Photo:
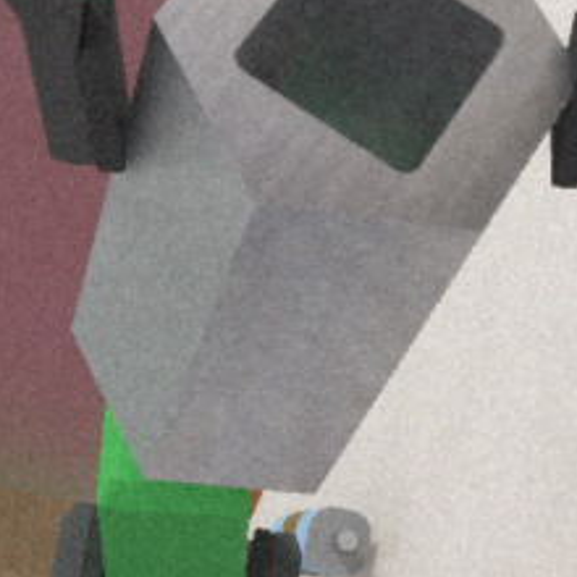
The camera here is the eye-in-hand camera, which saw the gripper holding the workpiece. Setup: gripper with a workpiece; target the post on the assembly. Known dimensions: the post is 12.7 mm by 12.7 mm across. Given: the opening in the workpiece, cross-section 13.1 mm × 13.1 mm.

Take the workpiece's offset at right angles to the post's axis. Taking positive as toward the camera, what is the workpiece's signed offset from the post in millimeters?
-4.4 mm
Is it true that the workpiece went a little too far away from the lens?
Yes
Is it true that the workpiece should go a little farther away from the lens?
No
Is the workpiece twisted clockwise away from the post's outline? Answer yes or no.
Yes
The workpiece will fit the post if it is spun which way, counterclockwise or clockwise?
counterclockwise
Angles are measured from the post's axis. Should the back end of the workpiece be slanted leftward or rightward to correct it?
It should be slanted leftward.
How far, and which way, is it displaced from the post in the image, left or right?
4.6 mm right
